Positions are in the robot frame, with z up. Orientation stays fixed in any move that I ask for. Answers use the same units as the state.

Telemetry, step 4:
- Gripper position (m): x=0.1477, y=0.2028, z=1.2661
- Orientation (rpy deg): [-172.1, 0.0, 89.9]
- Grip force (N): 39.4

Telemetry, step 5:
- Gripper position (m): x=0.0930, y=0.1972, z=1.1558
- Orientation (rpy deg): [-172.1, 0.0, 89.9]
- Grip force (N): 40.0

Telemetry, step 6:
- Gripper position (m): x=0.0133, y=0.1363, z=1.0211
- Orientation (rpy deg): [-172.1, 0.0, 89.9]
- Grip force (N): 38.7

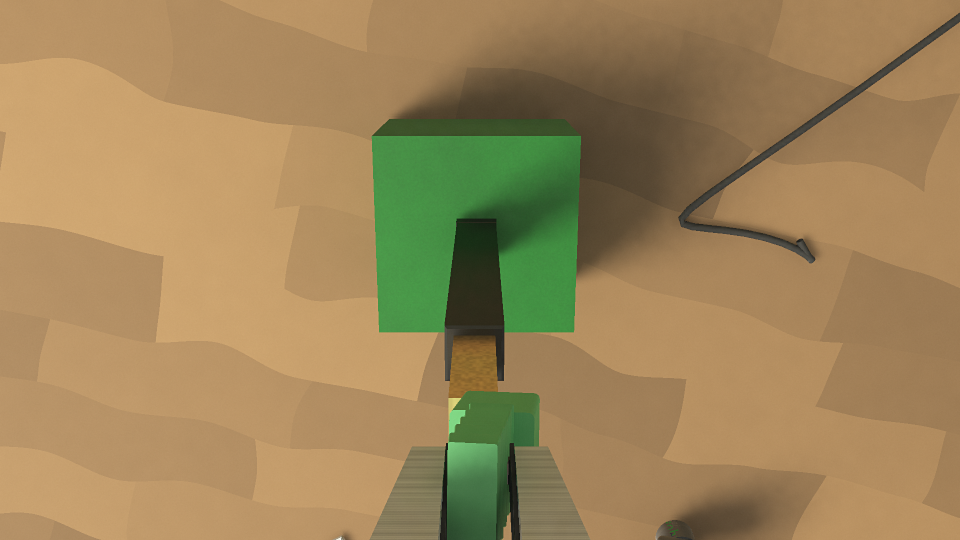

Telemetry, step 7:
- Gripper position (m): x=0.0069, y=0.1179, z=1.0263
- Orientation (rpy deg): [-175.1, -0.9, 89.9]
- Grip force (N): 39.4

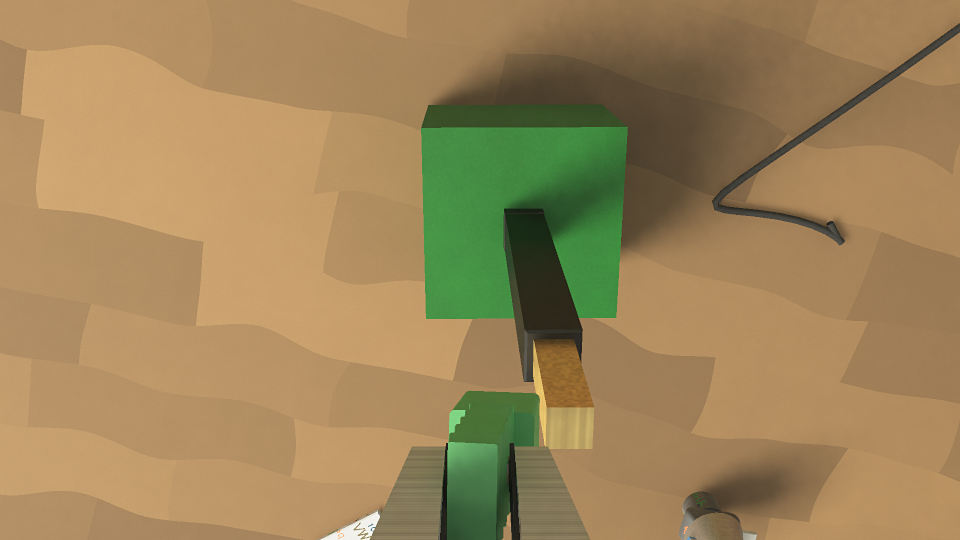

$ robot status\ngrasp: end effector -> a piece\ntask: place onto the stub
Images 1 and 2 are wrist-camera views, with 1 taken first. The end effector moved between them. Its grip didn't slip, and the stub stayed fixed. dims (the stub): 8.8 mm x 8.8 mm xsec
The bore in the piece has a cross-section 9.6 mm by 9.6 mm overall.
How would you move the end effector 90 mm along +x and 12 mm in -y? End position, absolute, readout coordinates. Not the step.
x=0.0969, y=0.1059, z=1.0263

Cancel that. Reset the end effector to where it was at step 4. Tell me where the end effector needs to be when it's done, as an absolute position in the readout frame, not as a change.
x=0.1477, y=0.2028, z=1.2661
